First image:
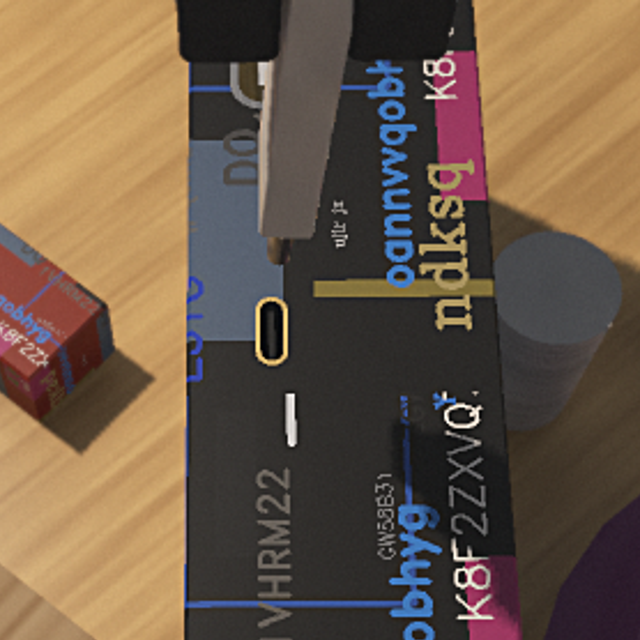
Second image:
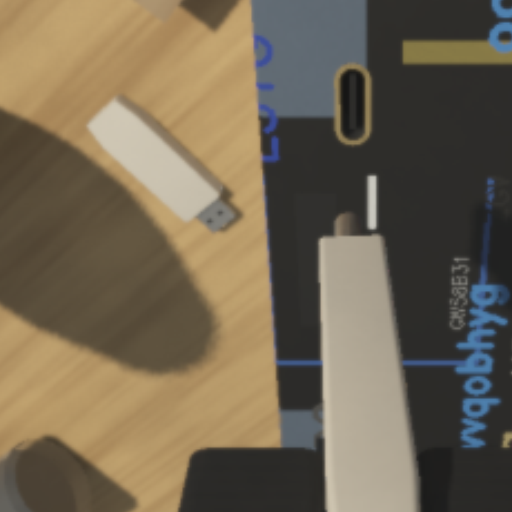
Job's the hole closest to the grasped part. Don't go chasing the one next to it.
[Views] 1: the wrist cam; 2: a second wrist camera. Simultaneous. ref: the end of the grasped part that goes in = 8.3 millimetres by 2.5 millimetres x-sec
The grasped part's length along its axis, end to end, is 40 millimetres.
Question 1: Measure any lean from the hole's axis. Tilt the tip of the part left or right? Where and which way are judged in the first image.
Right

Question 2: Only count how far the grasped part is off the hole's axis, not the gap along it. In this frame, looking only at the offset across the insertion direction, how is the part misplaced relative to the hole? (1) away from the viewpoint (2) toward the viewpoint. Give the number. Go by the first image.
2
